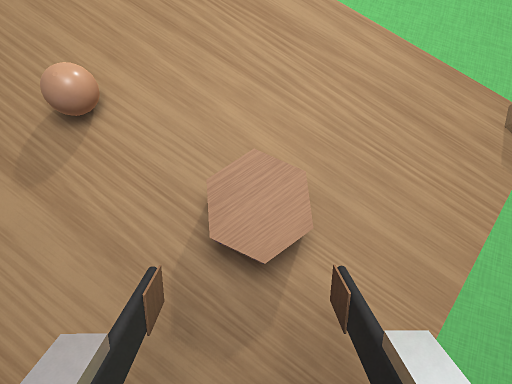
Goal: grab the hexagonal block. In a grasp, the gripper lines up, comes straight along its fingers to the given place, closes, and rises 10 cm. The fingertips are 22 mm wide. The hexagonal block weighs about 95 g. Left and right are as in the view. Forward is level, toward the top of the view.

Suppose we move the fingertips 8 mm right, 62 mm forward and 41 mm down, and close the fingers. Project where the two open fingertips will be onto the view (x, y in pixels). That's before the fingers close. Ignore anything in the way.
(196, 190) and (321, 190)

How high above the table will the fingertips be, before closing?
29 mm

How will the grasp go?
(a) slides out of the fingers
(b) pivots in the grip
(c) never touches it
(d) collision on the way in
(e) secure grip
e

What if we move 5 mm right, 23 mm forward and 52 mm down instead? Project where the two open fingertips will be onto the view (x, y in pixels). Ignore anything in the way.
(192, 245) and (316, 245)

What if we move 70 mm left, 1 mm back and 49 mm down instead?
(81, 280) and (213, 280)

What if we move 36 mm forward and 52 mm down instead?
(186, 227) and (309, 227)

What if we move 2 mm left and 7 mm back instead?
(159, 296) and (329, 295)

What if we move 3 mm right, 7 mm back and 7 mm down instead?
(172, 295) and (334, 293)

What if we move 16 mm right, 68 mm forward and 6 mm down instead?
(200, 165) and (348, 166)

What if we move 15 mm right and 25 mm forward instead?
(193, 236) and (354, 235)

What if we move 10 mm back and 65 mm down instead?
(186, 291) and (308, 291)
